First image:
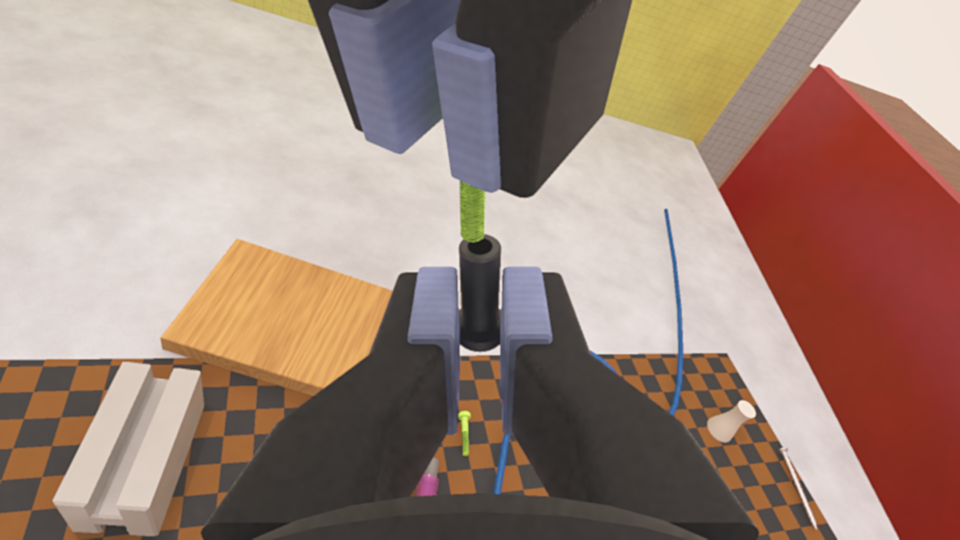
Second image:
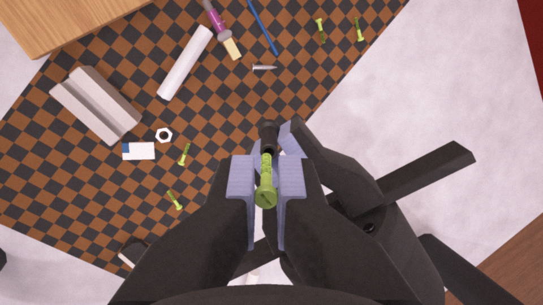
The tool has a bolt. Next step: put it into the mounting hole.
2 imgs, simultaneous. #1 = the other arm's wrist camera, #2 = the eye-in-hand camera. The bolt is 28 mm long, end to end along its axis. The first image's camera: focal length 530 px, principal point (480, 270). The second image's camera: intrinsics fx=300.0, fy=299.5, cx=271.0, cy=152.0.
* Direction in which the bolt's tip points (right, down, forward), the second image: [-0.01, -0.46, 0.89]
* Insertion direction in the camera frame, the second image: [-0.01, -0.47, 0.88]
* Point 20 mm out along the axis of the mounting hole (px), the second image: (268, 180)
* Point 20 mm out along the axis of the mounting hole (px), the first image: (479, 139)
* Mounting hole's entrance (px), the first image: (479, 246)
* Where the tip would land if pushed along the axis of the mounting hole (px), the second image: (266, 154)
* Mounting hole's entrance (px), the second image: (269, 152)
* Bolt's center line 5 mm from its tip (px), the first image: (472, 209)
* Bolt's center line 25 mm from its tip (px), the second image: (266, 195)
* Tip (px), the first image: (472, 234)
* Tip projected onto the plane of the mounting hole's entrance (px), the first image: (472, 246)
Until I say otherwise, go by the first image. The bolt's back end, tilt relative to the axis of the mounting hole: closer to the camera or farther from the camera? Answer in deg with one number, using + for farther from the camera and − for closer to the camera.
0
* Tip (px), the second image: (266, 157)
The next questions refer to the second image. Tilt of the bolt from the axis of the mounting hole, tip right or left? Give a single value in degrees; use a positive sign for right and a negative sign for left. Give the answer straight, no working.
0
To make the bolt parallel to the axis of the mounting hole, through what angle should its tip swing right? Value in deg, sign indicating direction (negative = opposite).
0
